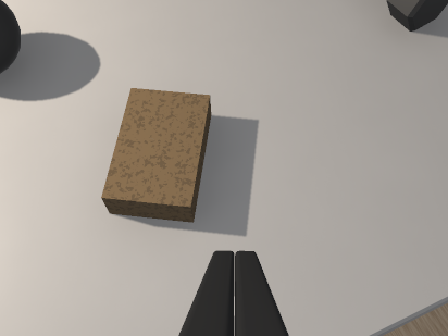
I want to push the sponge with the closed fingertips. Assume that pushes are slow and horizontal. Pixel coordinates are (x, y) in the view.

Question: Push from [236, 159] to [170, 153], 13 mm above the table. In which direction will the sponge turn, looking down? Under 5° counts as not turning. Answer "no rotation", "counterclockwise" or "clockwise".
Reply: no rotation
